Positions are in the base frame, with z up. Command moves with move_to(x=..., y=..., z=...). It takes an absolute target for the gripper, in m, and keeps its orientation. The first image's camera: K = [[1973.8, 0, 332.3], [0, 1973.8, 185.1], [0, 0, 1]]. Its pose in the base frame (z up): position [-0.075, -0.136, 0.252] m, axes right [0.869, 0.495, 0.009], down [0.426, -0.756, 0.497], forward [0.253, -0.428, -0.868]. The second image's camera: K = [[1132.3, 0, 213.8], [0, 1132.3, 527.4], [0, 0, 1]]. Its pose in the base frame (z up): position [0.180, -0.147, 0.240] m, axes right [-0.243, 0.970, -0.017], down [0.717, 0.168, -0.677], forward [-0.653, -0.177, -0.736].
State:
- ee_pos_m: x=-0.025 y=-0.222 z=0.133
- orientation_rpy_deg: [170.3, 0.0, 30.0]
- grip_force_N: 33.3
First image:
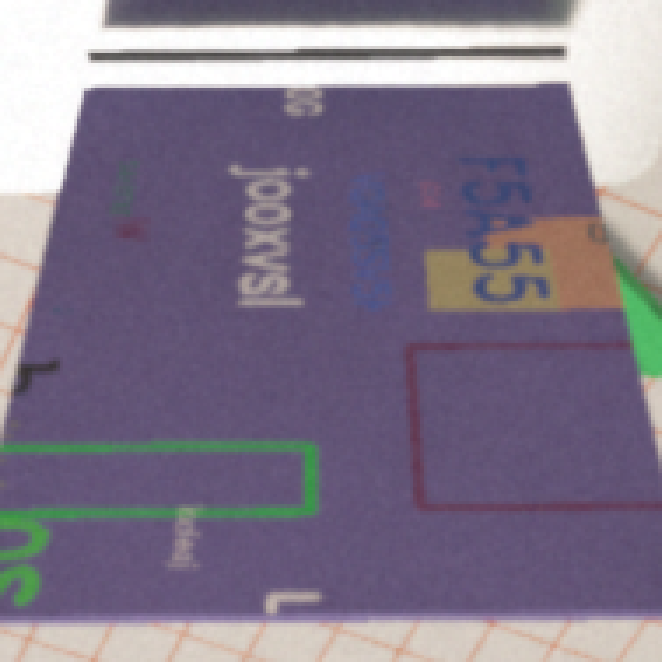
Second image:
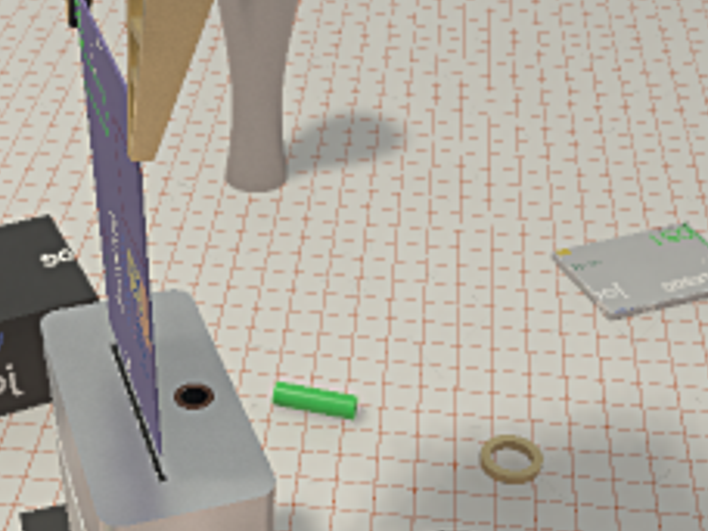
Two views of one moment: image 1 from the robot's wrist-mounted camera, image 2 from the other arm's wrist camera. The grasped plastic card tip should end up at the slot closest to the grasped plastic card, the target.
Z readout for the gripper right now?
0.133
